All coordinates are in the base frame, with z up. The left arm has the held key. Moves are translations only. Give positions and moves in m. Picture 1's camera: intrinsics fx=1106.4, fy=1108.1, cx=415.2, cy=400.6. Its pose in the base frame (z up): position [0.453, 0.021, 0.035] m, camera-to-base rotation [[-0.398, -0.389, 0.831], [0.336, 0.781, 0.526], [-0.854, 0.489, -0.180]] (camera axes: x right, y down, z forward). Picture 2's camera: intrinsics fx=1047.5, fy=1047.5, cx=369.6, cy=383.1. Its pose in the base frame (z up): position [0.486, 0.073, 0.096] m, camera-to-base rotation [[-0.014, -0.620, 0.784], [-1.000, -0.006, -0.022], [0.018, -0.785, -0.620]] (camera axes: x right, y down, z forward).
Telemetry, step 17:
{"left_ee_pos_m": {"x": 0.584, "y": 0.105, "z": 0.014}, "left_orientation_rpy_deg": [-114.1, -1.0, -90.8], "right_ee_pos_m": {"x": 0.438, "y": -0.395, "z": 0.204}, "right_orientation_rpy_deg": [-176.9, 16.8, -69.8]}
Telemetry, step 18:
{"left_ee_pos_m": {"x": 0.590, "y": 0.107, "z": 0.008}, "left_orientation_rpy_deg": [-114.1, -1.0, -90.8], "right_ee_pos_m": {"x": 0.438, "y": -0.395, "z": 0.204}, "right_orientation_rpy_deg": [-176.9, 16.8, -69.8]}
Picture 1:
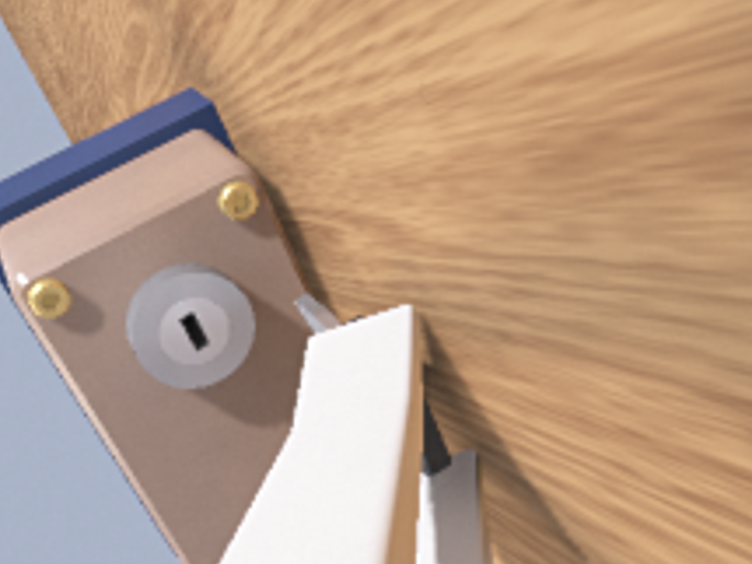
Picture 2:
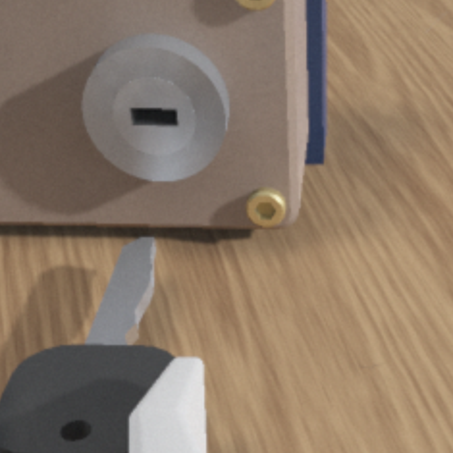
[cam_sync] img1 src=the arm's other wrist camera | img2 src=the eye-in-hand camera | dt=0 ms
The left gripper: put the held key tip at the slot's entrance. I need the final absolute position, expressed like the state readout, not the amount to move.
{"x": 0.596, "y": 0.105, "z": 0.027}
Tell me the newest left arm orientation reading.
[-114.1, -1.0, -90.8]
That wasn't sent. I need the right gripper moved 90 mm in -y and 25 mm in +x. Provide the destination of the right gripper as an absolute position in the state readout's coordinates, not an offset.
{"x": 0.463, "y": -0.485, "z": 0.204}
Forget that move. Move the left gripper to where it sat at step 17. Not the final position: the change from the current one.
{"x": -0.006, "y": -0.002, "z": 0.006}
